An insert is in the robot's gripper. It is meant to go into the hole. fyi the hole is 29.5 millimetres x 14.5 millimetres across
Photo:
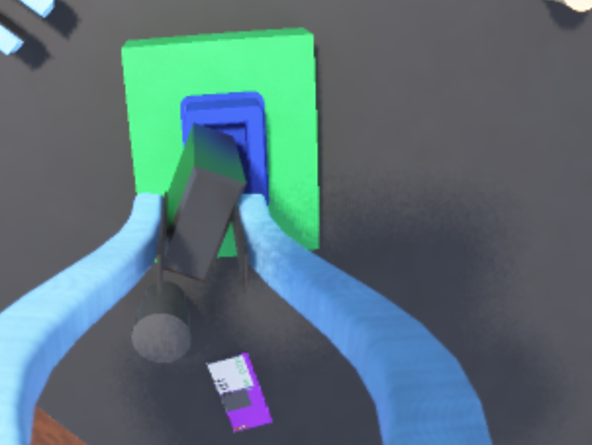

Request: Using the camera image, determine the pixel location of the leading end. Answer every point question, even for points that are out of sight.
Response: (198, 168)

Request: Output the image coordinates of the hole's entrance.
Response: (227, 167)

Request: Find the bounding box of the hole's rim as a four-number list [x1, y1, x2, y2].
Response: [202, 123, 251, 209]

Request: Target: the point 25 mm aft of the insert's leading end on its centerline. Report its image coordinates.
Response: (199, 192)

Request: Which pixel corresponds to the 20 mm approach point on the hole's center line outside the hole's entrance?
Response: (230, 187)

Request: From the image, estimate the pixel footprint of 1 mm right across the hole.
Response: 3.0

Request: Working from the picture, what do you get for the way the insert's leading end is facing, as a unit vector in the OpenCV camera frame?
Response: [0.00, -0.24, 0.97]

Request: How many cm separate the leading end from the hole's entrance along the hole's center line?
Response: 0.37 cm

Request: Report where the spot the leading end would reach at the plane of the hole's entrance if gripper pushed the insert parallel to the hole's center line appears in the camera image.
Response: (198, 165)

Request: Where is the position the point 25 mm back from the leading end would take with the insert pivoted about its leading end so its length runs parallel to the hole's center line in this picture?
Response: (198, 195)

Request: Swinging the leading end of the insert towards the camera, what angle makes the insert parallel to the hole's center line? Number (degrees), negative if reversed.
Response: 2

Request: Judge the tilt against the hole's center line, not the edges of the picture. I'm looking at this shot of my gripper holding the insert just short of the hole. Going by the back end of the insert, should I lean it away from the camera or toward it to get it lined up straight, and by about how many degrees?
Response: Away from the camera, 2°

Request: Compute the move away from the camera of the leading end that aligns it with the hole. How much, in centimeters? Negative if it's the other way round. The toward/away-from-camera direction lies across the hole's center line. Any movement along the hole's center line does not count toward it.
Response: 0.15

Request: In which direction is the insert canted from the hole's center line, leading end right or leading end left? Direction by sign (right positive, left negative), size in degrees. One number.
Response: 0

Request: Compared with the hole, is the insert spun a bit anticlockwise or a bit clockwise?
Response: clockwise

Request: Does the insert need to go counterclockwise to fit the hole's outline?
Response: Yes

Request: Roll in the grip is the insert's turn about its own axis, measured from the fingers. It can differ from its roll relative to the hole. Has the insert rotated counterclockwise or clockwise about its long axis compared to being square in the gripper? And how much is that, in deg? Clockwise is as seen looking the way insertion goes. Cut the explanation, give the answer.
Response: 20 degrees clockwise
